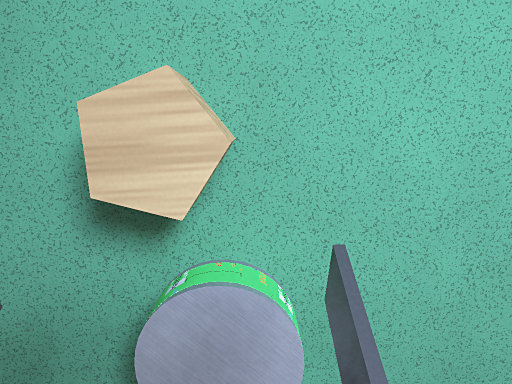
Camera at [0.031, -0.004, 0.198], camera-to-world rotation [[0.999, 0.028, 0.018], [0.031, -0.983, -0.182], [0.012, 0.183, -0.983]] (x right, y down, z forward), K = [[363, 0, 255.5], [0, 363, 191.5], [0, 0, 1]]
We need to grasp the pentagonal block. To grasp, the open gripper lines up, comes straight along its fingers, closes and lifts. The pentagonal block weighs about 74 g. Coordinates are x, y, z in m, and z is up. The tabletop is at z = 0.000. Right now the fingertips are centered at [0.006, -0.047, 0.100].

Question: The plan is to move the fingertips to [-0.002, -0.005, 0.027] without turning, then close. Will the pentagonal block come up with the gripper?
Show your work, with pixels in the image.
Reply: Open fingertips: [74, 125] and [284, 121]
Their height above the table: 0.027 m
Way in: clear.
The fingers overlap it by 0.024 m from their tips.
Width at the pads: 0.061 m
Once gripped, the pads press on it head-on.
Weight: about 74 g
Center of mass: [162, 144]
The pads can hold that.
Answer: Yes

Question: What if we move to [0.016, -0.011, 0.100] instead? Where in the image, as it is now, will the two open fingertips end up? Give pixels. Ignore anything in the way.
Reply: [10, 151] and [373, 145]

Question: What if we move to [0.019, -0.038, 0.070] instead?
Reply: [79, 220] and [347, 215]

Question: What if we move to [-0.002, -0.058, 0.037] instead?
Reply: [69, 242] and [279, 238]
